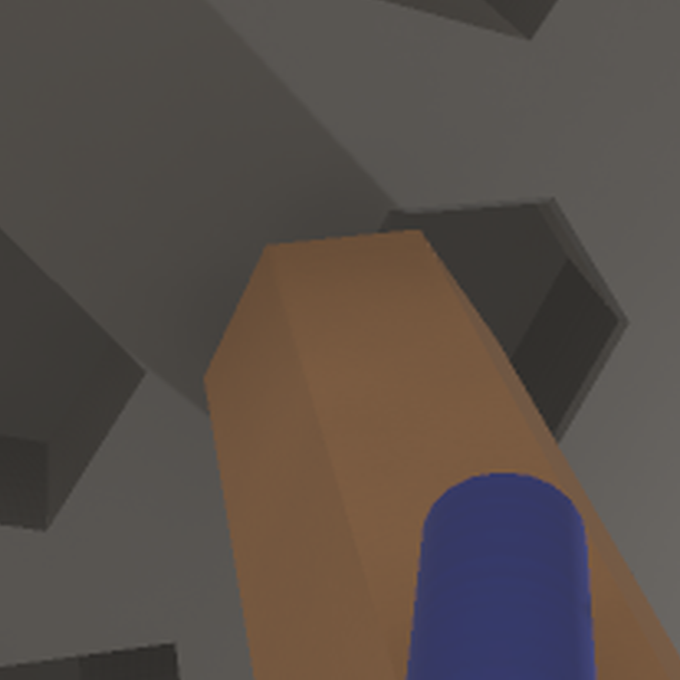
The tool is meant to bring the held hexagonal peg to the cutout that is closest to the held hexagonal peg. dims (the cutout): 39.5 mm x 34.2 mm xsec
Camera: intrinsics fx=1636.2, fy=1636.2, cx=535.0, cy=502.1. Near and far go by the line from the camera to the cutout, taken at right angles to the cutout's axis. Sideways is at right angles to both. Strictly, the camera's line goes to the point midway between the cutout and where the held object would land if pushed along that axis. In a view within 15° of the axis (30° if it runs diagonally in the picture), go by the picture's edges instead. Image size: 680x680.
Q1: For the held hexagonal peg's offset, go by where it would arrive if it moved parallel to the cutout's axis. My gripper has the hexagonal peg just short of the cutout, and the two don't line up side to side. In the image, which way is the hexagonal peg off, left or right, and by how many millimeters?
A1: Left, 15 mm
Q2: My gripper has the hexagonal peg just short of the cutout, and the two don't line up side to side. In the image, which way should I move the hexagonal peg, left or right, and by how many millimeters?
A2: Right, 15 mm
